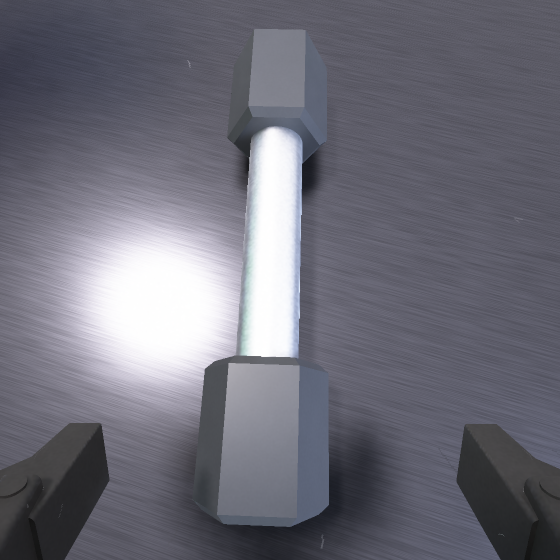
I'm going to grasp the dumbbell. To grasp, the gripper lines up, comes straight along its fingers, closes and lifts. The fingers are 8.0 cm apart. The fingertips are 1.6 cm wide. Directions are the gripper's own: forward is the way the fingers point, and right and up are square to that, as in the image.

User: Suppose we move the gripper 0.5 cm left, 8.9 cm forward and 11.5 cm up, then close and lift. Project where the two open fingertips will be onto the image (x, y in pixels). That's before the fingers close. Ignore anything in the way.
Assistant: (159, 18) and (378, 17)

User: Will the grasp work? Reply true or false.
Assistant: false

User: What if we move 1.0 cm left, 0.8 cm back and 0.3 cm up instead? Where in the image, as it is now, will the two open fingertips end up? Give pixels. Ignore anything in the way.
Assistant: (36, 468) and (428, 470)

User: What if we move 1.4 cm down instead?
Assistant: (112, 502) and (452, 504)
